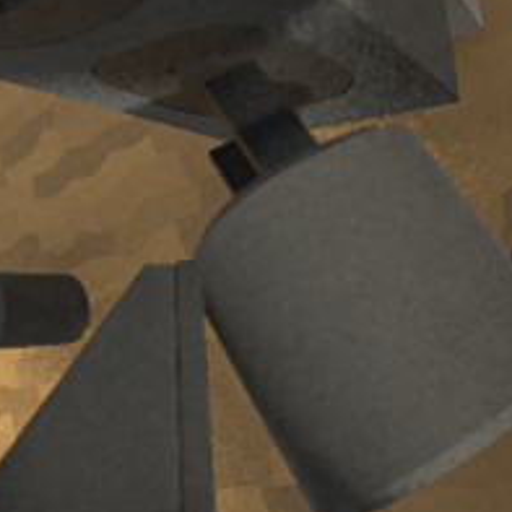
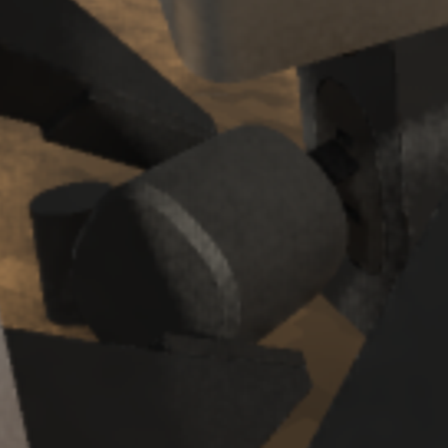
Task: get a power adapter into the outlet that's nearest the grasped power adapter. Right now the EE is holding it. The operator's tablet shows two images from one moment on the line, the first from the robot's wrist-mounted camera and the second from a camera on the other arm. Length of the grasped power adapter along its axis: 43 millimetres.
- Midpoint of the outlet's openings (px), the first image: [229, 80]
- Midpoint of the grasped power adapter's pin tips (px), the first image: [229, 110]
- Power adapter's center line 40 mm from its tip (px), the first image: [432, 425]
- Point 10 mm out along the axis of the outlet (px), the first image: [232, 165]
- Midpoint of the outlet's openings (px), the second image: [348, 176]
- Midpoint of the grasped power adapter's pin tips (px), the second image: [326, 179]
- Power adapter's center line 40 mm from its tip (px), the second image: [160, 285]
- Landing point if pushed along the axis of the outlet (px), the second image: [348, 174]
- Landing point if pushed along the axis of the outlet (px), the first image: [227, 79]

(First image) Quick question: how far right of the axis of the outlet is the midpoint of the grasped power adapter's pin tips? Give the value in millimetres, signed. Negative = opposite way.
-0.1

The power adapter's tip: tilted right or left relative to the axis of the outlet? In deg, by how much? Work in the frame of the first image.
Left, 26.5 deg

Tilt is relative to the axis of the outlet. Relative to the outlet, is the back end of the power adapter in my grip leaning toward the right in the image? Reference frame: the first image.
Yes

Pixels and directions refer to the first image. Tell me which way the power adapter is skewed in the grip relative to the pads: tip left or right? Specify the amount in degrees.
Left, 24.4 deg

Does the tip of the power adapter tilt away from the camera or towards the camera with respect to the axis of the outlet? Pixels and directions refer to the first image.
Away

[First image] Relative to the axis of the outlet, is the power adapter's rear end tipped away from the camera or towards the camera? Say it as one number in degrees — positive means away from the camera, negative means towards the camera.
-21.3

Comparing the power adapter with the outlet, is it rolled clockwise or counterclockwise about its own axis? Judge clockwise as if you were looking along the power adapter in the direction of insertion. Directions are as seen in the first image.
Clockwise
